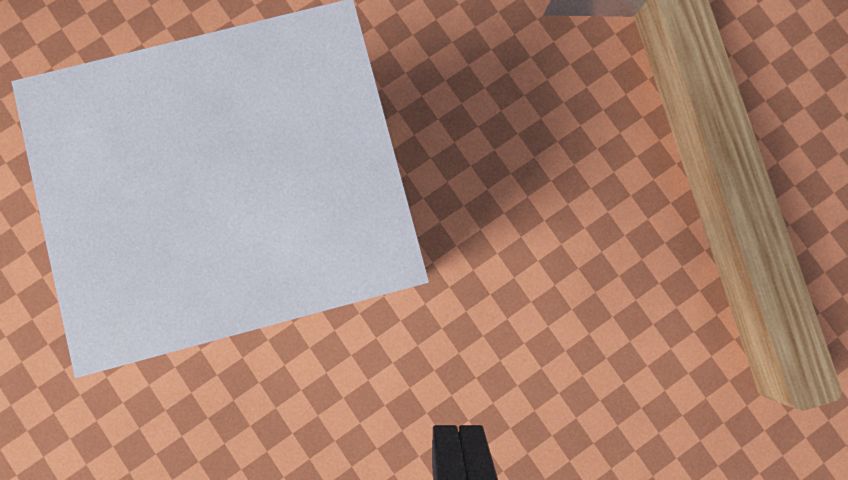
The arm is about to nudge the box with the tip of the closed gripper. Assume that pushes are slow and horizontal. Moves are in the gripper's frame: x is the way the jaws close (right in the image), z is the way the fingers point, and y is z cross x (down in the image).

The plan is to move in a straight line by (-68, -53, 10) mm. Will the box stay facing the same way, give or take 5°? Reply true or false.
false

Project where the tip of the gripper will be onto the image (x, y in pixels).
(242, 267)

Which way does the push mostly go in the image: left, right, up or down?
left

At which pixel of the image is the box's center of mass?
(270, 204)

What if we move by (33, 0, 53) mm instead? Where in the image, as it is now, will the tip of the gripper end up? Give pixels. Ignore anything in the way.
(521, 372)

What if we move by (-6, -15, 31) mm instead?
(434, 358)

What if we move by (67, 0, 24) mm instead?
(632, 406)

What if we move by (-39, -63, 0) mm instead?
(328, 241)

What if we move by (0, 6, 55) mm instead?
(445, 382)

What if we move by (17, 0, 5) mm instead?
(508, 435)
